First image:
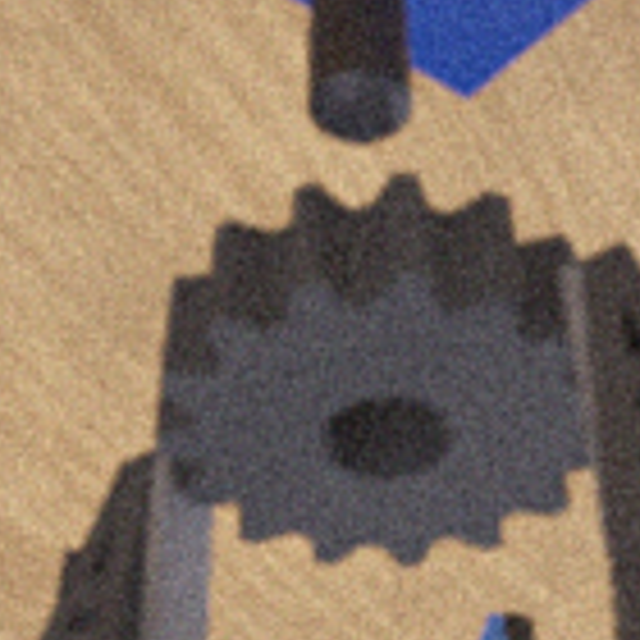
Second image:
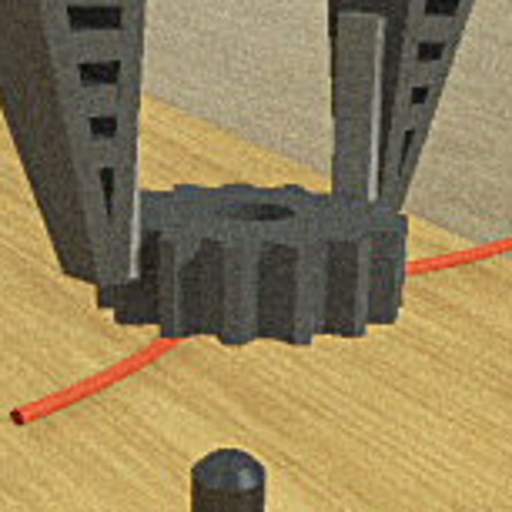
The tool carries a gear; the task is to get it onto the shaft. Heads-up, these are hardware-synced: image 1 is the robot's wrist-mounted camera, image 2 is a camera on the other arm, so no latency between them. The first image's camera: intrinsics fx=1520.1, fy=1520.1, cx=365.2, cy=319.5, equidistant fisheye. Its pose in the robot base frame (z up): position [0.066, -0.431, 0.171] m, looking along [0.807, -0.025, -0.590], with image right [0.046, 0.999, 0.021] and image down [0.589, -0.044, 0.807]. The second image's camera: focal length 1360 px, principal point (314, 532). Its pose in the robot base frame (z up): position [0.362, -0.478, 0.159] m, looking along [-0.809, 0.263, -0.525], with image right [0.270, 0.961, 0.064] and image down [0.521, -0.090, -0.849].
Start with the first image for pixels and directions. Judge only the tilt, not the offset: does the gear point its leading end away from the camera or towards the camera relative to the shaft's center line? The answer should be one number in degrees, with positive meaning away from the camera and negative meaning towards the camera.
7
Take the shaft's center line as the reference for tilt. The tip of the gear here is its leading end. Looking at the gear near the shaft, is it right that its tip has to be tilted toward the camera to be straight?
Yes
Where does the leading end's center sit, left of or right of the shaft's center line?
right
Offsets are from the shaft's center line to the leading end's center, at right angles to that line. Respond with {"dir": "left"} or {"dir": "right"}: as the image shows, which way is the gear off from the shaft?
{"dir": "right"}
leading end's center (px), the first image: (382, 337)
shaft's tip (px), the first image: (360, 122)
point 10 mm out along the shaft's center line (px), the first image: (362, 192)
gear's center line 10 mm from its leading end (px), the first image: (386, 416)
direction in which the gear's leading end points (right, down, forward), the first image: [-0.02, -0.73, 0.68]
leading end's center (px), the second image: (250, 301)
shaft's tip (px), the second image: (229, 459)
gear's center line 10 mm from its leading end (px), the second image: (251, 231)
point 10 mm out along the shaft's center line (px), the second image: (231, 400)
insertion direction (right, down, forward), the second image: [-0.06, 0.85, 0.53]
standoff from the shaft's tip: 26.6 mm
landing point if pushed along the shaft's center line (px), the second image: (243, 466)
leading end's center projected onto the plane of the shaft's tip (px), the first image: (376, 137)
